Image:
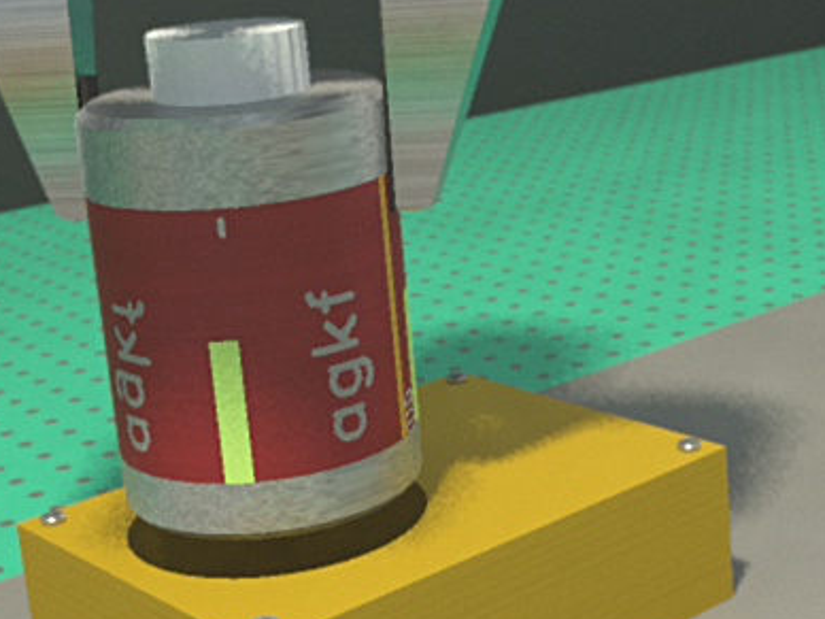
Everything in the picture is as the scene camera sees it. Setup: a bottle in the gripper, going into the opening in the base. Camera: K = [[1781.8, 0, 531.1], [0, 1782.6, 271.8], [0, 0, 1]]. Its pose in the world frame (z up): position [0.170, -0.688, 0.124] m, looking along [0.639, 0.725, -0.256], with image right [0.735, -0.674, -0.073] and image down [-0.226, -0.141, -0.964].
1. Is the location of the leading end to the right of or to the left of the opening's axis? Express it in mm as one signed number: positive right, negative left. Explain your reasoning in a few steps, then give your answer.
Leading end at (276, 484), opening at (278, 515)
Gap along the axis ≈ 6.7 mm
Pushed straight in, it lands at (279, 515)
Its miss has a component of 1.5 px right
Scale that way ≈ 5.05 px/mm
Offset = 1.5 / 5.05 = 0.3 mm
Answer: 0.3
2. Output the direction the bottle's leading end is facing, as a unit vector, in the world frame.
[0.00, 0.00, -1.00]
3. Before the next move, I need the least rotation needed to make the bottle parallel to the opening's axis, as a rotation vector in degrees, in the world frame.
[0, 0, 0]
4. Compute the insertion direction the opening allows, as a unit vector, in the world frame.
[0.00, 0.00, -1.00]
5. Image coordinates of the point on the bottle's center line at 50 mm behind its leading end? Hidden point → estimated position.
(248, 241)
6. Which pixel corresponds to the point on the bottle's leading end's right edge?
(412, 466)
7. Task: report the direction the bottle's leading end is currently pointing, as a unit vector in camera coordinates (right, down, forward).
[0.07, 0.96, 0.26]
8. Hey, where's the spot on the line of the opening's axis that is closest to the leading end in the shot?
(274, 484)
